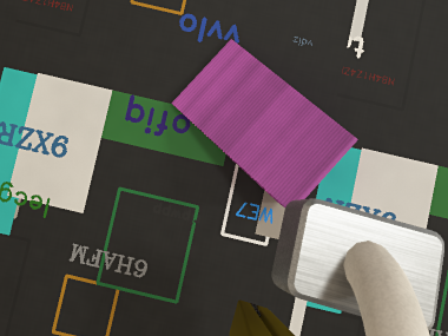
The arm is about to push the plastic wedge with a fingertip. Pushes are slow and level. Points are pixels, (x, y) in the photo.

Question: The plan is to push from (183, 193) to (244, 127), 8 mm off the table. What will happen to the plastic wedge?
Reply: It slides, and turns clockwise by about 25° (seen from above).
